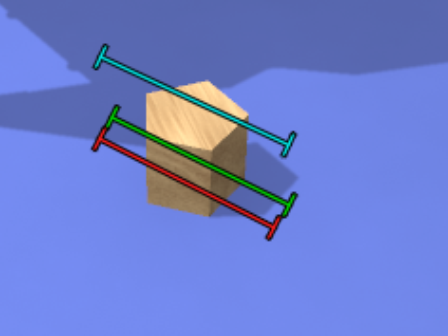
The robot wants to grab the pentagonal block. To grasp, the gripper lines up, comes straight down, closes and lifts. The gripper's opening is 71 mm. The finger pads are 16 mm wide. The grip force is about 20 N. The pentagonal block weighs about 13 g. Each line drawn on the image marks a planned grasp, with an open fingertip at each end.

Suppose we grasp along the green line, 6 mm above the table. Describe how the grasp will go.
It's held firmly, and lifts cleanly.
